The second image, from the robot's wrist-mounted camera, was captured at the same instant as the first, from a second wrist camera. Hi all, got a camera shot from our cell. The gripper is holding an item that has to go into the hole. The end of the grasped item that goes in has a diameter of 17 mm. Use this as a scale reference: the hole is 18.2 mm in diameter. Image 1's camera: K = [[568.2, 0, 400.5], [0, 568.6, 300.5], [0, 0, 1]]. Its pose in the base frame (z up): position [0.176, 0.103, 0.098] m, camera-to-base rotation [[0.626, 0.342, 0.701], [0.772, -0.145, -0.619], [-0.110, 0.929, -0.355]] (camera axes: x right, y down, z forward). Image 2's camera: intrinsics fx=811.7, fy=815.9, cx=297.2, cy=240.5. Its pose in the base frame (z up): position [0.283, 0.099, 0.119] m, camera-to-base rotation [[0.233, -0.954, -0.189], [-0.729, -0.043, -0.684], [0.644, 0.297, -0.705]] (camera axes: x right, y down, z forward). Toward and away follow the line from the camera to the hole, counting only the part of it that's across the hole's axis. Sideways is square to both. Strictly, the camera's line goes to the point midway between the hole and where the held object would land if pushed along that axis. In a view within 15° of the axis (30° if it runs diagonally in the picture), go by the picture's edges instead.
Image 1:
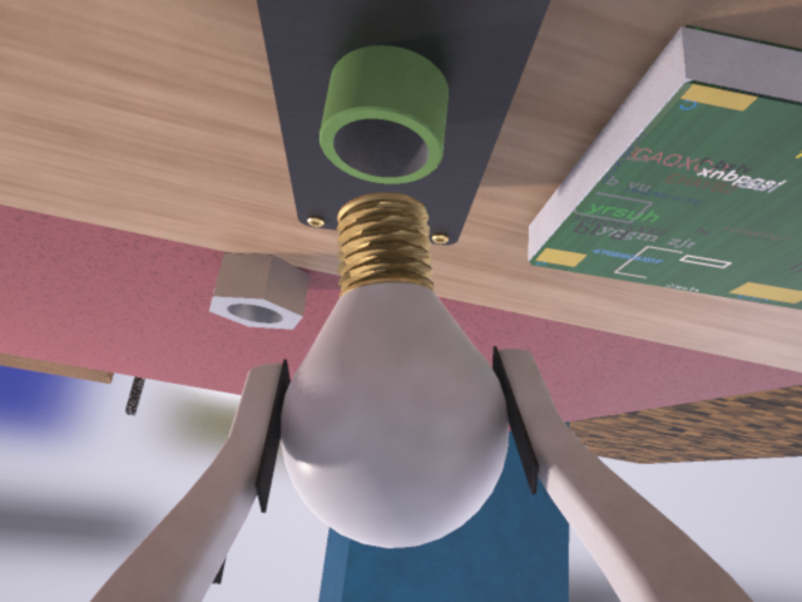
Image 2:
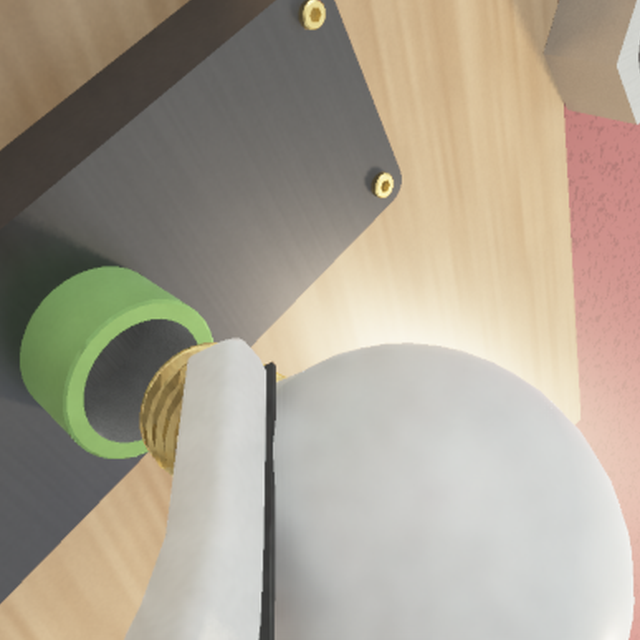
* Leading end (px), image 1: (382, 214)
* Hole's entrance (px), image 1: (380, 150)
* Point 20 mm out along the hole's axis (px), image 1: (366, 245)
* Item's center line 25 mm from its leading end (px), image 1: (390, 345)
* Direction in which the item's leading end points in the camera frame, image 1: [-0.06, -0.94, 0.34]
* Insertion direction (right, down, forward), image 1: [0.11, -0.93, 0.35]
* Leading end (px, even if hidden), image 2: (198, 405)
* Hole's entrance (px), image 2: (145, 381)
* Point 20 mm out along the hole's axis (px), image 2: (231, 452)
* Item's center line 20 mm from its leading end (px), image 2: (289, 469)
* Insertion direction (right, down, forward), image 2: [-0.64, -0.30, 0.70]
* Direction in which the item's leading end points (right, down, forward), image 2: [-0.57, -0.17, 0.80]
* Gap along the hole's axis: 12.6 mm
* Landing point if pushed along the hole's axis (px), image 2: (146, 364)
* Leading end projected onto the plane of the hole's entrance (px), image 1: (390, 156)

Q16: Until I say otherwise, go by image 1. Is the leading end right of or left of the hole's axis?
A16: Right

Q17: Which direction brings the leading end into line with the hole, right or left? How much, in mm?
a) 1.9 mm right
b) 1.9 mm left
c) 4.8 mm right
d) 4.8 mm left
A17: b

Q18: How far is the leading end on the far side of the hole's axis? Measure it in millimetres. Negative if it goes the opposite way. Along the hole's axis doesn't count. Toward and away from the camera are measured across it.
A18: 1.5

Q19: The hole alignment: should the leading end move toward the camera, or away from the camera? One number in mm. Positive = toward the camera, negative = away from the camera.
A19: 1.5

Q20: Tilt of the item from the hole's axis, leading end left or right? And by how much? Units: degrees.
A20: 10 deg left

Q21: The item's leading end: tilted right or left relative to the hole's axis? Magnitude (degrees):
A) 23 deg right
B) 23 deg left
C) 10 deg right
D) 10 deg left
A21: D

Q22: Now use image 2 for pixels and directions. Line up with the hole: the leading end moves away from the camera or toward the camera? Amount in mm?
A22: 1.6 mm away

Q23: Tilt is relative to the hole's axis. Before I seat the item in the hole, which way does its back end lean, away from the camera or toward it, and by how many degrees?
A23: Toward the camera, by 10 degrees.

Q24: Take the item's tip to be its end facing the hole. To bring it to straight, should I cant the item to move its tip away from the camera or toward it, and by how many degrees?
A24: Tip toward the camera, 10°
